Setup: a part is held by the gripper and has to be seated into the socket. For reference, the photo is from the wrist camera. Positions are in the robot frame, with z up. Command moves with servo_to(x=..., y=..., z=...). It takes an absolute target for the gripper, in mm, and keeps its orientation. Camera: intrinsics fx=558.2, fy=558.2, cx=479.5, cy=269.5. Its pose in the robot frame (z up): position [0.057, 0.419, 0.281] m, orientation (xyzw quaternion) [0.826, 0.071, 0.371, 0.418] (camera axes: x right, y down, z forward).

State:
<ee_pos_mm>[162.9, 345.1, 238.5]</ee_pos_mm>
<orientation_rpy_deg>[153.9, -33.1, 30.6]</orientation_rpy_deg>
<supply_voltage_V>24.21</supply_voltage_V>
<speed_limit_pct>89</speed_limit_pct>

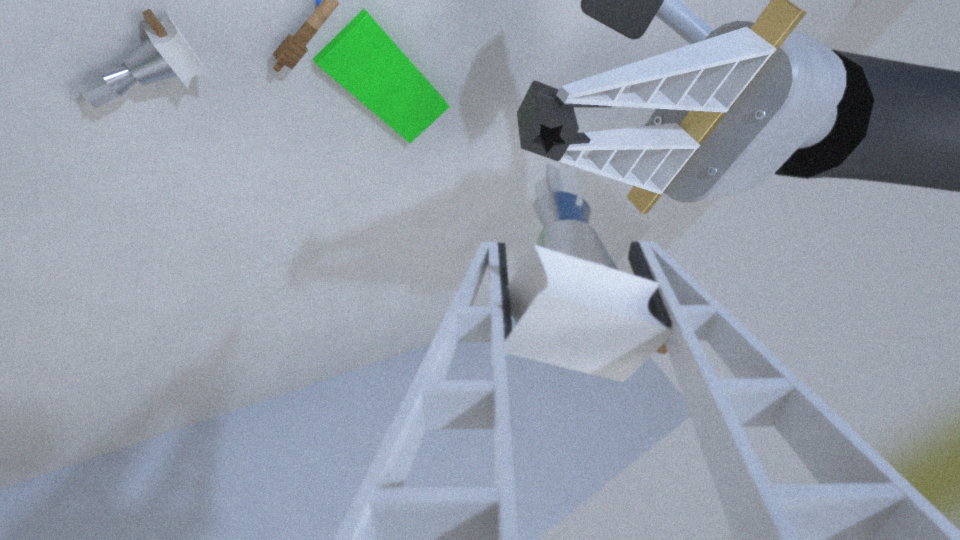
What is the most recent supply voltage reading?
24.21 V

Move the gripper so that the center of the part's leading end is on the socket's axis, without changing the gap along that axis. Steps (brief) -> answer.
Now at [162.9, 345.1, 238.5]
Move by [9.7, -15.1, 7.3]
x: 162.9 + 9.7 = 172.6
y: 345.1 - 15.1 = 330.0
z: 238.5 + 7.3 = 245.8
Answer: servo_to(x=172.6, y=330.0, z=245.8)

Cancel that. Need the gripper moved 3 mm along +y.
servo_to(x=162.9, y=348.1, z=238.5)
